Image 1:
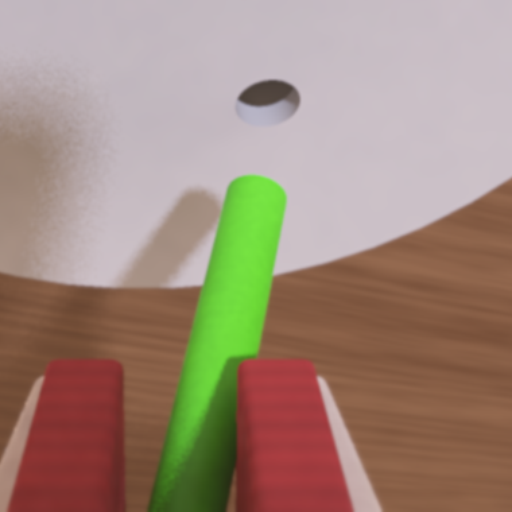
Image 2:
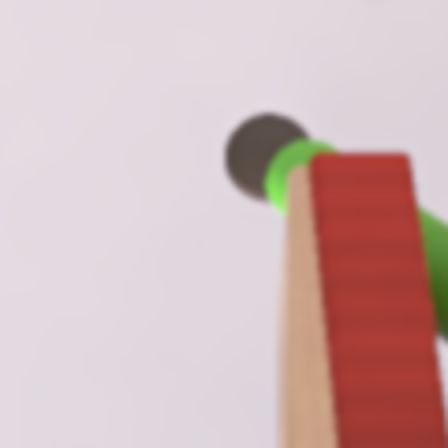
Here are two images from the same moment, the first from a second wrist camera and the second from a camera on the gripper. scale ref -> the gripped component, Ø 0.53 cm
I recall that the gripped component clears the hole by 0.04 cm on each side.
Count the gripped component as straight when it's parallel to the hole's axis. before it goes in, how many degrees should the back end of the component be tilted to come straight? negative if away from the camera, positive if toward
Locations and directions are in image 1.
-5°
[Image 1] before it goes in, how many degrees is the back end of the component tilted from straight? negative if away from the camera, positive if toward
+5°
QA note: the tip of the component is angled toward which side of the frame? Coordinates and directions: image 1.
Right
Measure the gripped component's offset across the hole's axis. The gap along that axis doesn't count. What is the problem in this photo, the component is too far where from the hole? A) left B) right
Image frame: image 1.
A
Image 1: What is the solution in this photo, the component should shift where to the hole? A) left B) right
B
